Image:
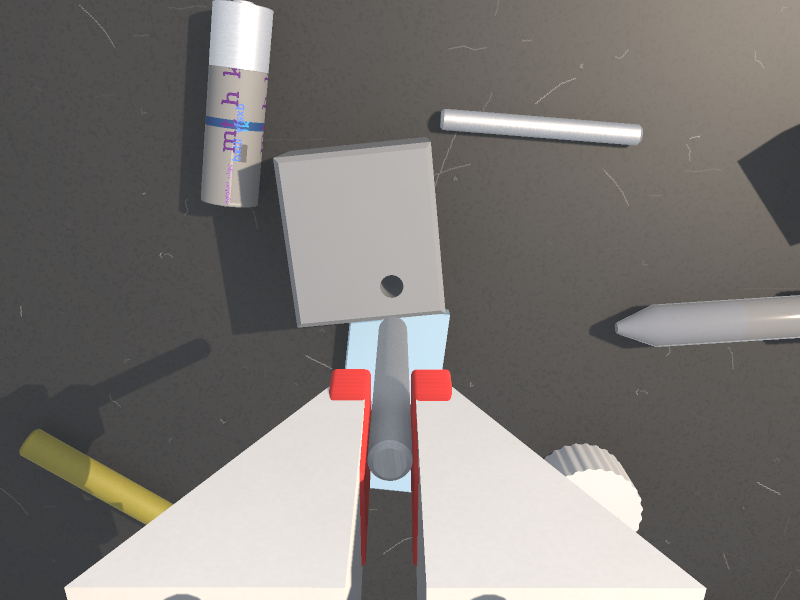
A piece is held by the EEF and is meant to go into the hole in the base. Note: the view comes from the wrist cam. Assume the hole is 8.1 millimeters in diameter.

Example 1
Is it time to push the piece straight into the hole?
Not yet. Move the piece 0.8 mm to the left and 1.2 mm toward the bottom of the picture. Then guide it straight in.
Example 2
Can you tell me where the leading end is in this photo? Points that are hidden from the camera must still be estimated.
(392,329)
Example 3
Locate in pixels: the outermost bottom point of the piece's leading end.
(393,339)
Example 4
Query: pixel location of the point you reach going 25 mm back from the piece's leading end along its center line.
(392,360)
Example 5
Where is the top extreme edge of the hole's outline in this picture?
(391,275)
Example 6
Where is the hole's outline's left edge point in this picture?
(380,286)
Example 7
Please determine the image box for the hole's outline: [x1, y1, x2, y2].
[380, 275, 403, 297]
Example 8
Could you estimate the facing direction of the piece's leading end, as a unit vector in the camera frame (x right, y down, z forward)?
[0.00, -0.26, 0.97]
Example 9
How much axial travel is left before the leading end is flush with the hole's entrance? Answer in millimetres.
Unclear when looking along the axis: about 31 to 56 mm. A look from the side would settle it.
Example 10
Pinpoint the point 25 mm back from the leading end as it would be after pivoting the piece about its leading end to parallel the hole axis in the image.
(392,360)
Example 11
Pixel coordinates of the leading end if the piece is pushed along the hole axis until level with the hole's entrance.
(394,282)
